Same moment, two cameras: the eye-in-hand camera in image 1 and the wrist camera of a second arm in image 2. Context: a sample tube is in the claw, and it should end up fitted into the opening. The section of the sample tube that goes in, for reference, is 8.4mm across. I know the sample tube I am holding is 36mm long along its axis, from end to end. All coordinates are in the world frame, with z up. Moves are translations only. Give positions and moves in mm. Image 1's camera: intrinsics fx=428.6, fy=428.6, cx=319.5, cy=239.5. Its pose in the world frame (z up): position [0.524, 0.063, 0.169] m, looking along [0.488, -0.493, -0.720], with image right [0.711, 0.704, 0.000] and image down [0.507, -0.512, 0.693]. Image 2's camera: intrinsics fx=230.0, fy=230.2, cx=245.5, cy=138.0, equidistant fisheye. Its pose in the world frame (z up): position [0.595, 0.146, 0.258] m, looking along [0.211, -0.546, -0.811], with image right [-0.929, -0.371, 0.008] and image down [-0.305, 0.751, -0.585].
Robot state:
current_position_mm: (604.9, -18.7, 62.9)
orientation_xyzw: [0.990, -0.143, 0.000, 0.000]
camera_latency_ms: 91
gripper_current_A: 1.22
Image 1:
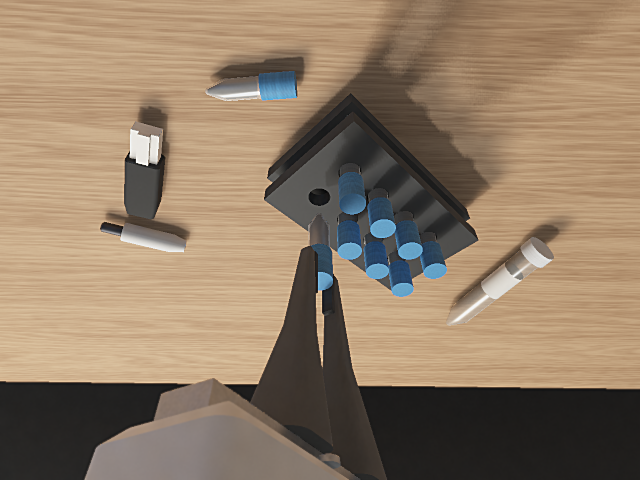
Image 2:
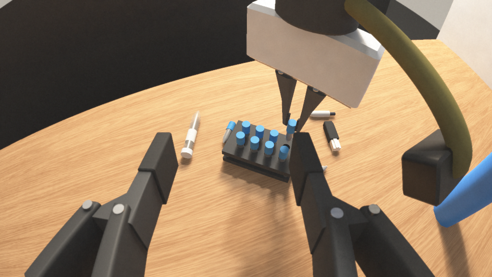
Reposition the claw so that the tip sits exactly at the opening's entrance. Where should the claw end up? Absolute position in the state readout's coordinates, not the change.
(604.9, -18.6, 51.5)
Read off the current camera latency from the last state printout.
91 ms
